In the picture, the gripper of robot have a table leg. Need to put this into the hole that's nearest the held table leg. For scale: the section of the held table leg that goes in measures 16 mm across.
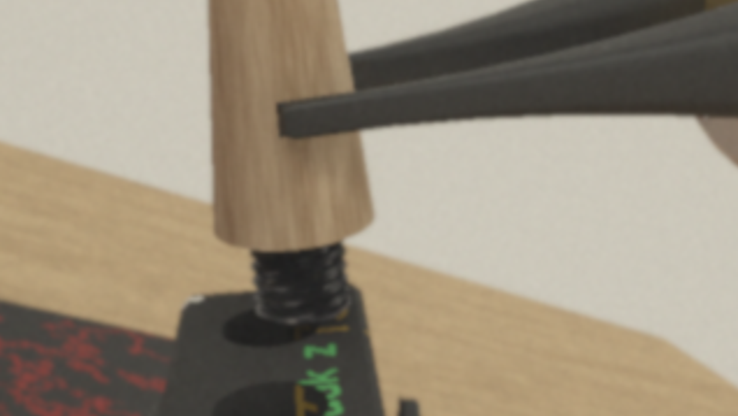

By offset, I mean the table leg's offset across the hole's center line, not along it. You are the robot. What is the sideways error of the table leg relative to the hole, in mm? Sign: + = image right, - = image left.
+5.4 mm
